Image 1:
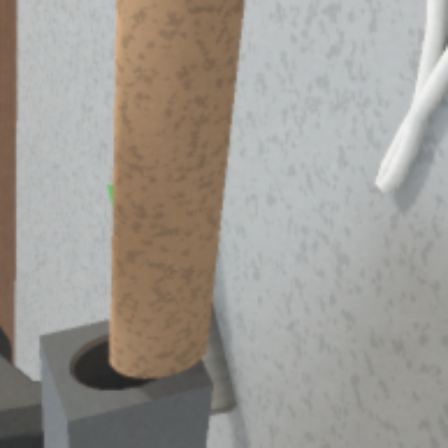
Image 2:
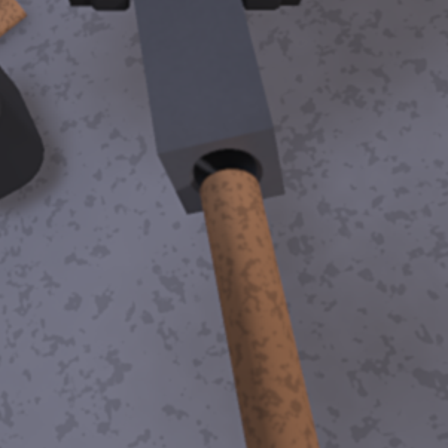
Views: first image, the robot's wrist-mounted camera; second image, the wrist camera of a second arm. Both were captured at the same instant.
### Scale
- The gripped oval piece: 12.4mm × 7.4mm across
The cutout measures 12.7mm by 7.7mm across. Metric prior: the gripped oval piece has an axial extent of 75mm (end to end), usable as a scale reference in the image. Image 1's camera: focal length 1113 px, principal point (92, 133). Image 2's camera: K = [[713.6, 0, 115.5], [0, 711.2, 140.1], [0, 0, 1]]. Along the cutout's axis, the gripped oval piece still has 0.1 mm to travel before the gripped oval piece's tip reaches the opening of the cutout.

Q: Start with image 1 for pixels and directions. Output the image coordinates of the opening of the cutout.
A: (124, 359)
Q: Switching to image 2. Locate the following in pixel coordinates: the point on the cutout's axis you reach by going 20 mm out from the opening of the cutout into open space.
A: (259, 340)
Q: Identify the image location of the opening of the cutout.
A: (226, 175)
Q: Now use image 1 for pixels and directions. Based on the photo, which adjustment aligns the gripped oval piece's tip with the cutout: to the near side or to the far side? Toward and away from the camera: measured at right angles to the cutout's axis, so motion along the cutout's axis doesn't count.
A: Near side
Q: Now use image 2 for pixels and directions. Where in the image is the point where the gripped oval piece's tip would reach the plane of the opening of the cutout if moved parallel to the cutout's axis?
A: (229, 190)
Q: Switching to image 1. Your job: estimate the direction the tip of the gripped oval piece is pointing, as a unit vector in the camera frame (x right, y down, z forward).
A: [0.00, 0.76, 0.65]
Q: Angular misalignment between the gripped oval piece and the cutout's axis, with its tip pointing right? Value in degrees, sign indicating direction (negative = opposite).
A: 0
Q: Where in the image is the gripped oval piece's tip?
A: (158, 351)
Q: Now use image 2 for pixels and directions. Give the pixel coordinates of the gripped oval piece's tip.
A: (229, 191)
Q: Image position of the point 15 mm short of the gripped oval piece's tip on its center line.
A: (253, 307)
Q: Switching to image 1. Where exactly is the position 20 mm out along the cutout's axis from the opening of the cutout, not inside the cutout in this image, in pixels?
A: (128, 246)
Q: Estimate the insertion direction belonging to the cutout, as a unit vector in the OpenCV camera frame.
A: [0.00, 0.76, 0.65]
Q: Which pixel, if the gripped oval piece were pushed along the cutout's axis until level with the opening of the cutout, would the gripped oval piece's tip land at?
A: (158, 352)
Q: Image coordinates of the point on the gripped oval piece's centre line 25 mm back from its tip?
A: (168, 206)
